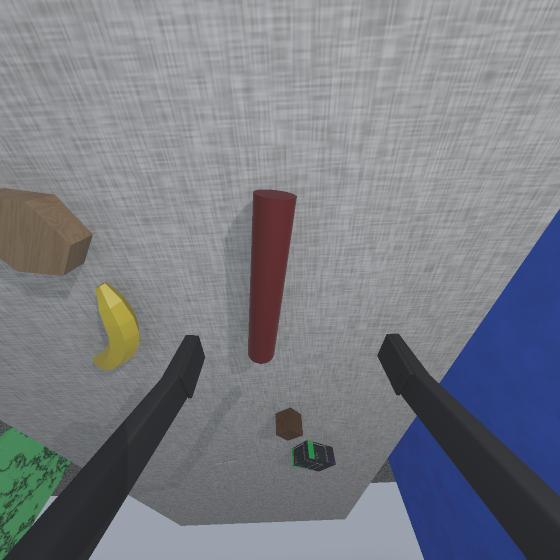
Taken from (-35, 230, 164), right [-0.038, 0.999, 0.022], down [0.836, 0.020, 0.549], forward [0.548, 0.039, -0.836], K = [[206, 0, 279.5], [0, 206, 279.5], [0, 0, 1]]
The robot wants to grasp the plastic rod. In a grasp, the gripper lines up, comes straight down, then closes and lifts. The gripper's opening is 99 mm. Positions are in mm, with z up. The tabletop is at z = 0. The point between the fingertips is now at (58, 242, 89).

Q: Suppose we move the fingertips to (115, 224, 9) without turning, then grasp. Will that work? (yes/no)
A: yes
